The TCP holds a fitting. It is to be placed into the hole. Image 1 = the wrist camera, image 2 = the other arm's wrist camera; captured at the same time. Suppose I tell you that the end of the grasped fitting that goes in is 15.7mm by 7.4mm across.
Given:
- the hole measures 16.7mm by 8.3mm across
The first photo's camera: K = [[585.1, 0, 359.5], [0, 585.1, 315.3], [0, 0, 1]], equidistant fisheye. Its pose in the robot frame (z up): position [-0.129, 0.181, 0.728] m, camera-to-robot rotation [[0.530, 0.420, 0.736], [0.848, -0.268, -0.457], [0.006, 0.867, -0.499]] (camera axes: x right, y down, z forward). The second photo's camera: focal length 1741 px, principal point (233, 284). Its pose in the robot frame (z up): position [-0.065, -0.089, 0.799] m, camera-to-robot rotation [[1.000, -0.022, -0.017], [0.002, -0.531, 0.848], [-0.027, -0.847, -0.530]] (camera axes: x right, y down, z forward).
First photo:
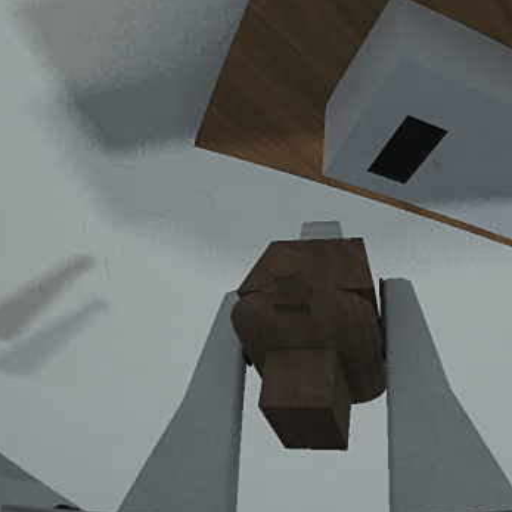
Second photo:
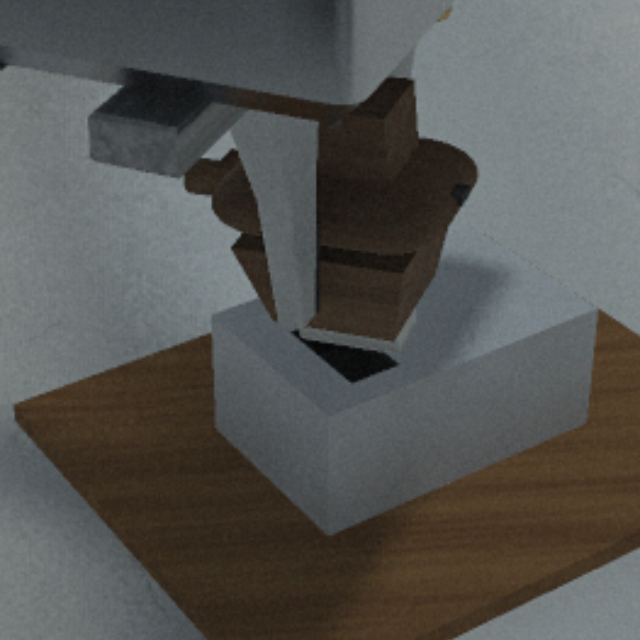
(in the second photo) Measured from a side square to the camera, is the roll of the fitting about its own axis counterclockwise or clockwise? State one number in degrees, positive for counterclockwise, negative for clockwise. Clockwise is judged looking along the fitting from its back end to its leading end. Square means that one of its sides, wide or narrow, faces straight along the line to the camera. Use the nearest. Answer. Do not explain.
-25
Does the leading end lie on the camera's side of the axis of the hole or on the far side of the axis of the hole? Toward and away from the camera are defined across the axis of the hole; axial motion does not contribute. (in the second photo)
camera's side
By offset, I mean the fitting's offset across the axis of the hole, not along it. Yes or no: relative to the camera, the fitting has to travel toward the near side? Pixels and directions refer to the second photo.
No
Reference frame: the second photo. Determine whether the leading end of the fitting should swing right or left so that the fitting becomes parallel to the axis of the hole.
left
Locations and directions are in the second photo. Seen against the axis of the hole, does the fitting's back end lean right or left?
left
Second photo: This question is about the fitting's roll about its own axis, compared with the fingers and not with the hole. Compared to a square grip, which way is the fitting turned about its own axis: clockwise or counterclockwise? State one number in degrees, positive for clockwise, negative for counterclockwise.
0
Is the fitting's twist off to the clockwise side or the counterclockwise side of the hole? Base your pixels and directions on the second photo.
counterclockwise
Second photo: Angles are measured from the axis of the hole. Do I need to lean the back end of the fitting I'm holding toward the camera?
No.
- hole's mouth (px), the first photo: (406, 151)
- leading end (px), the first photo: (327, 246)
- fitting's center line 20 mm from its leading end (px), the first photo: (317, 329)
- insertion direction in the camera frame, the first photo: [-0.01, -0.87, 0.50]
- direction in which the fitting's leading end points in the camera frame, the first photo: [0.06, -0.83, 0.55]
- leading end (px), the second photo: (358, 332)
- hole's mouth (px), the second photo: (344, 348)
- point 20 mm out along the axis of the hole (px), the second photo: (344, 242)
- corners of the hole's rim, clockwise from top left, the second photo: (294, 332), (335, 316), (395, 364), (352, 381)
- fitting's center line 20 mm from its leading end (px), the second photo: (347, 217)
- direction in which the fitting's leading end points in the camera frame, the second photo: [0.12, 0.83, 0.55]
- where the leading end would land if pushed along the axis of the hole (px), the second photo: (357, 420)
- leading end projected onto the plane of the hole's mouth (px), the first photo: (329, 188)
